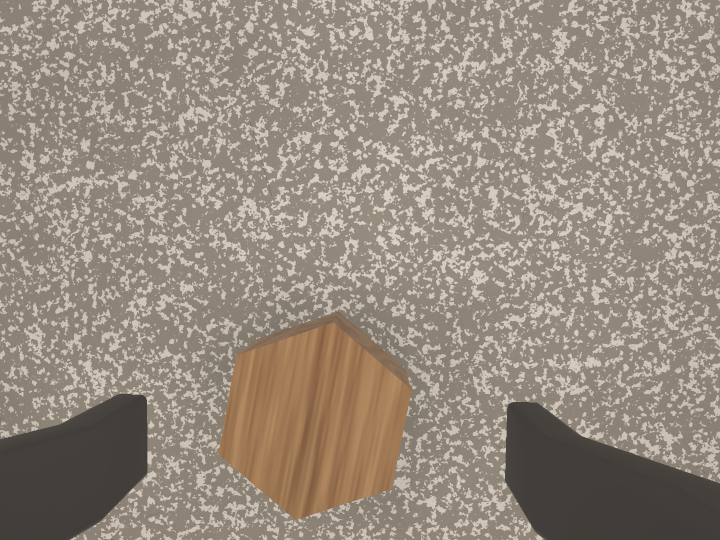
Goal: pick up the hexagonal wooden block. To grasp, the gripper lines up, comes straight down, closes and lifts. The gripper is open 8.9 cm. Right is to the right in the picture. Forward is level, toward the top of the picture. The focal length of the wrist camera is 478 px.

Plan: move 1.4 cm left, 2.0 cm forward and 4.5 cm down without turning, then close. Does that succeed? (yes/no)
no

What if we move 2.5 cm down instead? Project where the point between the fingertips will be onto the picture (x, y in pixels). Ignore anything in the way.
[333, 406]

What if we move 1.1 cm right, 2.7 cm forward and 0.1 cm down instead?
[369, 330]

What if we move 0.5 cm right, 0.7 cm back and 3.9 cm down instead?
[351, 413]

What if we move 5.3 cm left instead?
[115, 438]

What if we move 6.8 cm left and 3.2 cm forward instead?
[51, 312]

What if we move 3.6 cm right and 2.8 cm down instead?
[452, 403]

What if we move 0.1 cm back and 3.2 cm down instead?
[334, 403]
